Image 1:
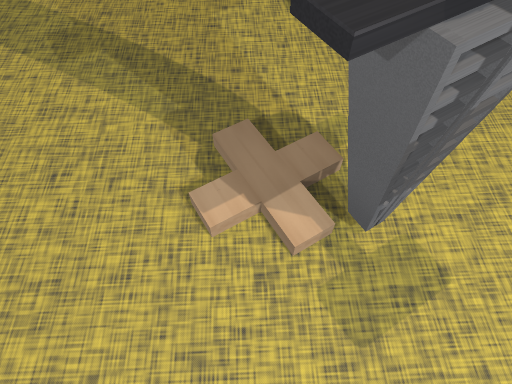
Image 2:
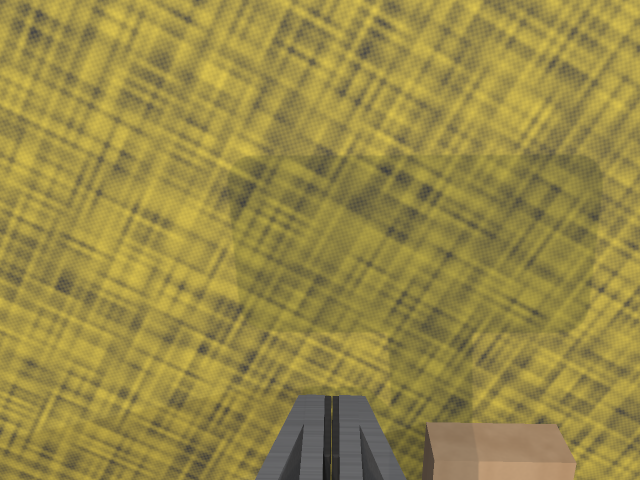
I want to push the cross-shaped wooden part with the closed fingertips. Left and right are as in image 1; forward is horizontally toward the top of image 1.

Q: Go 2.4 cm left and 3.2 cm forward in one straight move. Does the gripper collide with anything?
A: Yes.
